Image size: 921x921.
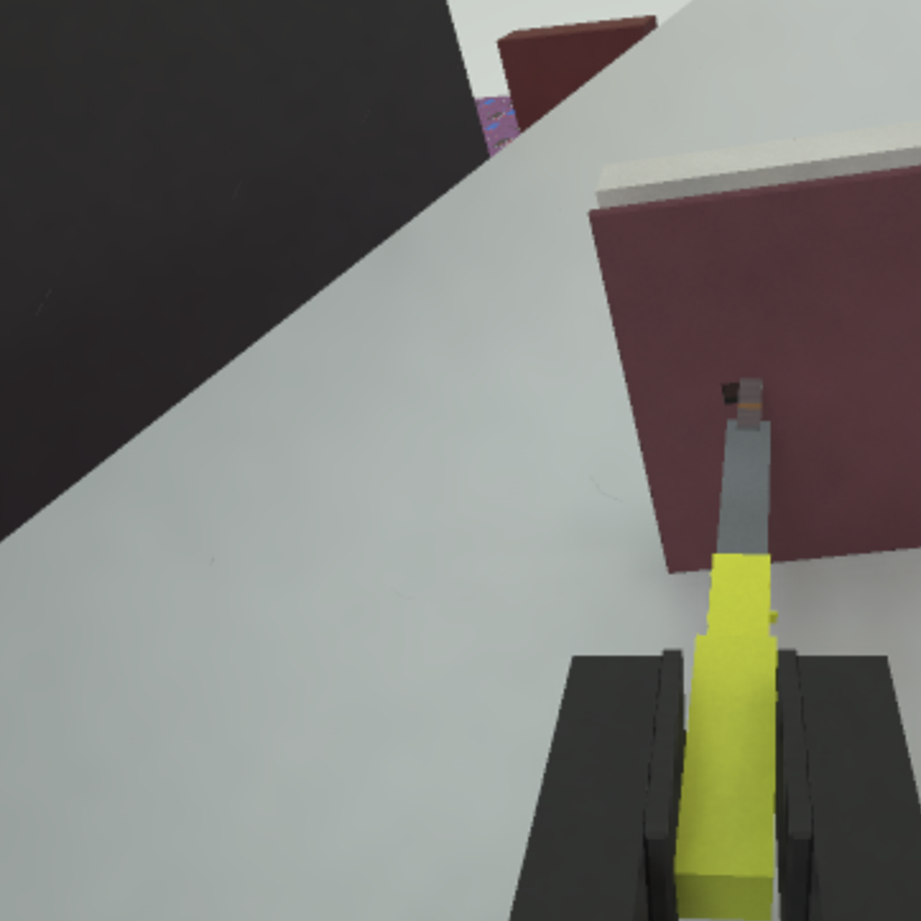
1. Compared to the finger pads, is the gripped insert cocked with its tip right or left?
Right
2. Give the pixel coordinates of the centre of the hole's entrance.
x=734, y=393
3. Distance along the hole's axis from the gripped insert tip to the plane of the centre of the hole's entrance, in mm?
2.2 mm
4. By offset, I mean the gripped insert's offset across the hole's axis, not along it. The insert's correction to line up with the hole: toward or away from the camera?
Away
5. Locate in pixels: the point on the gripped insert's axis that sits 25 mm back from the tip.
x=746, y=473
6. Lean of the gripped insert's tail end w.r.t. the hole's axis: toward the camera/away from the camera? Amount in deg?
Away, 5°
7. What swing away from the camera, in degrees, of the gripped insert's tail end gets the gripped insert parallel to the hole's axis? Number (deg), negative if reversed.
-5
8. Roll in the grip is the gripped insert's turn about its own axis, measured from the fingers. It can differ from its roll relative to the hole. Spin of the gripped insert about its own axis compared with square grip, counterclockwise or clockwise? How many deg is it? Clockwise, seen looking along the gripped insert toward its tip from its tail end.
Can't tell exactly from this view: somewhere between 23° clockwise and 8° counterclockwise. I'd look again from closer, or from another side.
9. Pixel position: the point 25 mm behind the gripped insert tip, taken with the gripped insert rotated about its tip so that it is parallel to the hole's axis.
x=753, y=463
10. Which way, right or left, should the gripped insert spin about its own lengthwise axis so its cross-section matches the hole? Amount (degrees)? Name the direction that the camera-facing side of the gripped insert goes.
Can't tell exactly from this view: somewhere between 32° left and 1° left. I'd look again from closer, or from another side.
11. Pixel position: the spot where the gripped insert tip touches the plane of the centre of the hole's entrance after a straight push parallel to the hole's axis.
x=750, y=382
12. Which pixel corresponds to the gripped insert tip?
x=751, y=388
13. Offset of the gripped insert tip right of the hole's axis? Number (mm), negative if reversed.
3.1
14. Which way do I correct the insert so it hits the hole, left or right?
left
